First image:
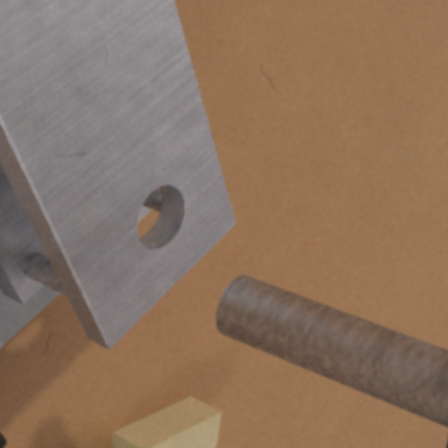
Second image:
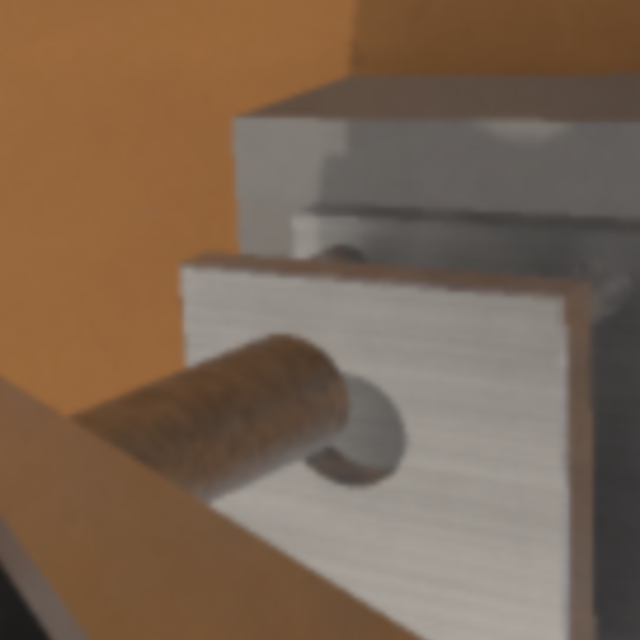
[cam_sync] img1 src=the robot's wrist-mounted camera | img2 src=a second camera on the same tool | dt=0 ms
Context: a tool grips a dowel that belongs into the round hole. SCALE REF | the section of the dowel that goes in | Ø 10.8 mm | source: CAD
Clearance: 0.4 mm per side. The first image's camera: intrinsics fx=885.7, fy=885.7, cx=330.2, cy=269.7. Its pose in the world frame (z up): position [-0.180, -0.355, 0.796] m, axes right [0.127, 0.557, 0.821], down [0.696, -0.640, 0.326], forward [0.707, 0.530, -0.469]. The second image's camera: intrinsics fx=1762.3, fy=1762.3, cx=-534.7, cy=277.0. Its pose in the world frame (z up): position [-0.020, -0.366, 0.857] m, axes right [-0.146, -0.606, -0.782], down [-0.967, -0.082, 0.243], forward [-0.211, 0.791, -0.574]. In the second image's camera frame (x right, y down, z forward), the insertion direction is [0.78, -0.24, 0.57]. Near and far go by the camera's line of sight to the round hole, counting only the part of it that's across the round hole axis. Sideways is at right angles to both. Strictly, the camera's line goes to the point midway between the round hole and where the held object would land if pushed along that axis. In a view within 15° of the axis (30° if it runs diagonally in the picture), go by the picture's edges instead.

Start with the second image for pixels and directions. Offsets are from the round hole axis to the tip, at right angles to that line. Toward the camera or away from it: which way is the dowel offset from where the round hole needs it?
Toward
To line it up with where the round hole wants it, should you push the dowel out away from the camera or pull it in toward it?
Push out
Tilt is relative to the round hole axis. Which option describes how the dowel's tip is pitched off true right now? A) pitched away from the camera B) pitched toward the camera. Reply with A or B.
B
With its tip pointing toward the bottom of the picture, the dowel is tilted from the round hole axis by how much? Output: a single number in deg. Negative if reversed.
3
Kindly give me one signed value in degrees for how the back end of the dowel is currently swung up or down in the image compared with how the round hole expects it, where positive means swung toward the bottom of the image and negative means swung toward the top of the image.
-3°
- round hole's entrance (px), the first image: (161, 217)
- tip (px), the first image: (235, 305)
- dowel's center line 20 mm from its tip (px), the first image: (337, 345)
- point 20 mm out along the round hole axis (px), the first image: (251, 254)
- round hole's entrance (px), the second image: (344, 429)
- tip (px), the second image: (289, 393)
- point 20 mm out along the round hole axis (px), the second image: (234, 494)
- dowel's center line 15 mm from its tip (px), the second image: (186, 439)
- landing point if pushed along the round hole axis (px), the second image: (386, 341)
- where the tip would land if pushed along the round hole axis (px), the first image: (159, 271)
